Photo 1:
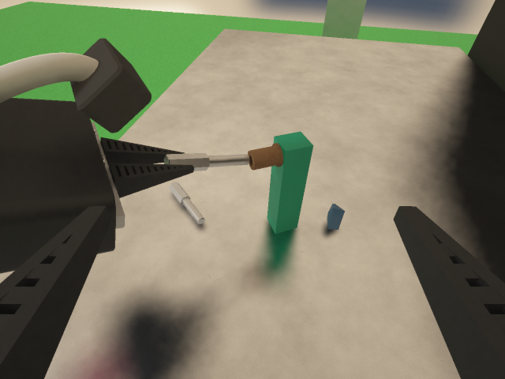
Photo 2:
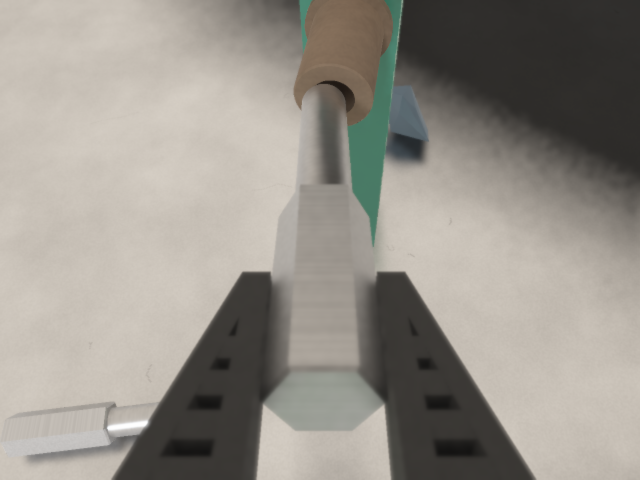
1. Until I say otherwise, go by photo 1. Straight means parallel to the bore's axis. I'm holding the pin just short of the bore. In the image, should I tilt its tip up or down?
Up
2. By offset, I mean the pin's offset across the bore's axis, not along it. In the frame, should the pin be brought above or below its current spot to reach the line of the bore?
Below
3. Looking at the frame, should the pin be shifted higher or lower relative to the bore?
Lower
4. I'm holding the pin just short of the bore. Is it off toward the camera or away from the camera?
It's off away from the camera.
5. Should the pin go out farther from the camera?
No
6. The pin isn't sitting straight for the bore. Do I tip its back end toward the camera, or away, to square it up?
Away
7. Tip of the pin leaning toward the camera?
No
